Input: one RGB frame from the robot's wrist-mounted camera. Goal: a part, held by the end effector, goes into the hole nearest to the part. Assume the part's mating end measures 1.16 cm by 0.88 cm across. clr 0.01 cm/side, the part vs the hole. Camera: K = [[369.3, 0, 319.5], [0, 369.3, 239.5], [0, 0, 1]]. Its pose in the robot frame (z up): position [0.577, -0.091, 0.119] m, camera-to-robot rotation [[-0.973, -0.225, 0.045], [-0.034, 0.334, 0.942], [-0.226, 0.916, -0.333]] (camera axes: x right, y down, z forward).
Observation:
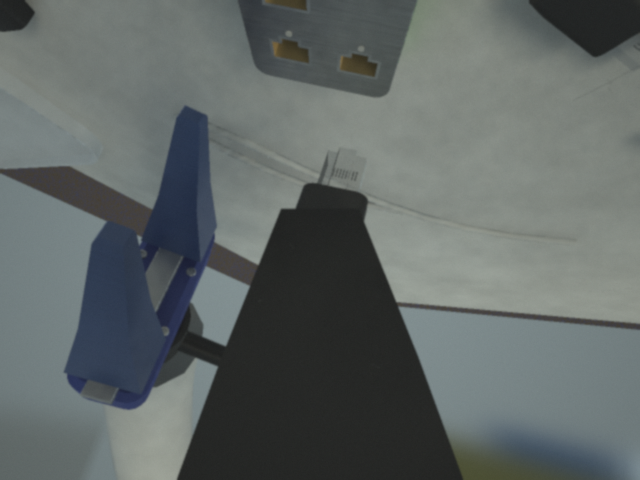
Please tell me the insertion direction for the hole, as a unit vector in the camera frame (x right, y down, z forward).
[0.23, -0.95, 0.19]

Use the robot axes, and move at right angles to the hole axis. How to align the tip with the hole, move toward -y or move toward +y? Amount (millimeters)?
2 mm +y

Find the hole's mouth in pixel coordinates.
x=358, y=66

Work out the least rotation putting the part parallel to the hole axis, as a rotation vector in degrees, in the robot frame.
[-19, -2, 0]

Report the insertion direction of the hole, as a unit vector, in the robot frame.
[0.00, -0.14, -0.99]

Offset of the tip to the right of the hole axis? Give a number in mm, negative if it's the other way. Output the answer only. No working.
3

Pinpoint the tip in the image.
x=347, y=161

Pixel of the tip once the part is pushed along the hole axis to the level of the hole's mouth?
x=370, y=63

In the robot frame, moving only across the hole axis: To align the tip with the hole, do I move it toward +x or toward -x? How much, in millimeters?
4 mm +x

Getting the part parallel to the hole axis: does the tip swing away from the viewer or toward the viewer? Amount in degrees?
18° toward

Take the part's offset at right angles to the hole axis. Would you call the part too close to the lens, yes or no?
Yes

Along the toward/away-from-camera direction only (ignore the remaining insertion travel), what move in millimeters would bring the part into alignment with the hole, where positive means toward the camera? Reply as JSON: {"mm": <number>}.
{"mm": -3}

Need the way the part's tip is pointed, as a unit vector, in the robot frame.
[-0.04, 0.18, -0.98]
